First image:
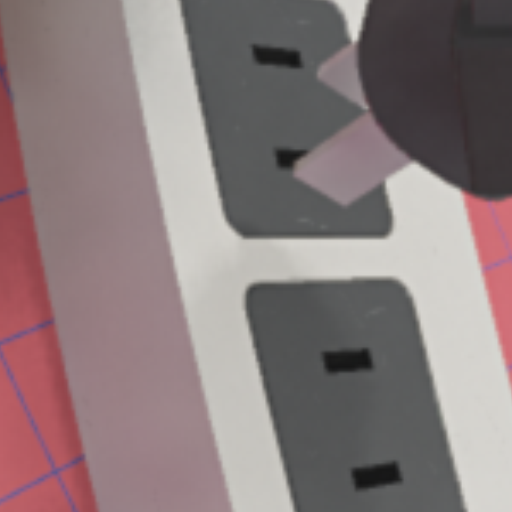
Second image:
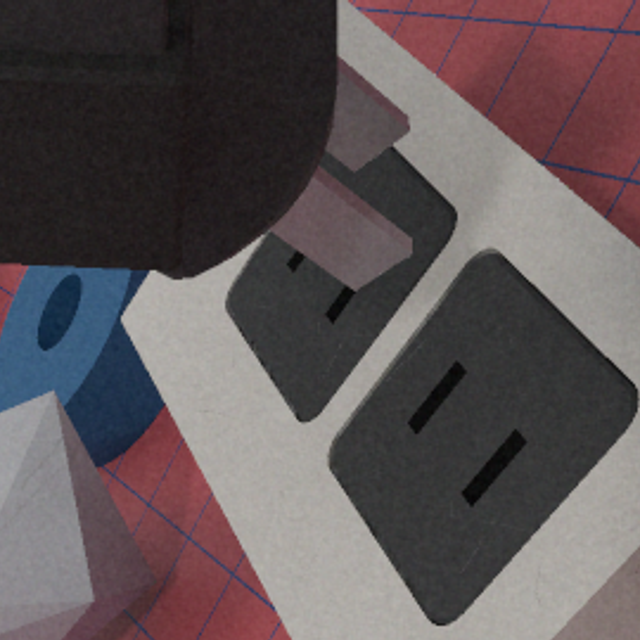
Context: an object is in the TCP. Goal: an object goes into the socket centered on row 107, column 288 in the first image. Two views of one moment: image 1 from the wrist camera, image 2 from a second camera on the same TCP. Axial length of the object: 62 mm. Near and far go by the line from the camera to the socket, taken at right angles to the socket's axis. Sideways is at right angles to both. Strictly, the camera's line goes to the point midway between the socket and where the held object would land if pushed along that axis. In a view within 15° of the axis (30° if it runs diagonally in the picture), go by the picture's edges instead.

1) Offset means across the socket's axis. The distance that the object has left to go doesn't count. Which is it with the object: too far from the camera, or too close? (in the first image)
Too close to the camera, 13.8 mm.
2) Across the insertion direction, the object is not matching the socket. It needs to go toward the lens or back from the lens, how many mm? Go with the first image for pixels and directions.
Back from the lens, 13.8 mm.
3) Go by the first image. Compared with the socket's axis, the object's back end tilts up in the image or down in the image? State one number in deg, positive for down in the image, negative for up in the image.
-4
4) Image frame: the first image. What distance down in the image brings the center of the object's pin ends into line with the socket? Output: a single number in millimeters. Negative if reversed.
-4.8
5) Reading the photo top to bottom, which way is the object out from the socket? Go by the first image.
Toward the bottom
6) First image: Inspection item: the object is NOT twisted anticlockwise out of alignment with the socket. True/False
True
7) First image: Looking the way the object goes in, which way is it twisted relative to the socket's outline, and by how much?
Clockwise, 31°
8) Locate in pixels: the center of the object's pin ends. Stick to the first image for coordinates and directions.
(329, 136)
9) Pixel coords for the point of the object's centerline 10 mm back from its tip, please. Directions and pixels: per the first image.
(399, 88)
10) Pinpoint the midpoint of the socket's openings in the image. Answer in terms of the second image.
(464, 431)
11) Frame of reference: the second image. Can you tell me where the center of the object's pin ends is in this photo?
(384, 206)
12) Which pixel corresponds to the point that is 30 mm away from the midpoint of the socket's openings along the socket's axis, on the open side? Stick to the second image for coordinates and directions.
(212, 274)
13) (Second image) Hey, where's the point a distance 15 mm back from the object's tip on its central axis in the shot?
(262, 110)
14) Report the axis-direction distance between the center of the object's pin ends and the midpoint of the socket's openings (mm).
14.2
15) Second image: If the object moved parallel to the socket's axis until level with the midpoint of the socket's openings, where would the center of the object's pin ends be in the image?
(491, 284)
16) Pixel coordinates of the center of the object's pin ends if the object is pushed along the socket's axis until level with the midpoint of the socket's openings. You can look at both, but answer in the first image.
(236, 192)
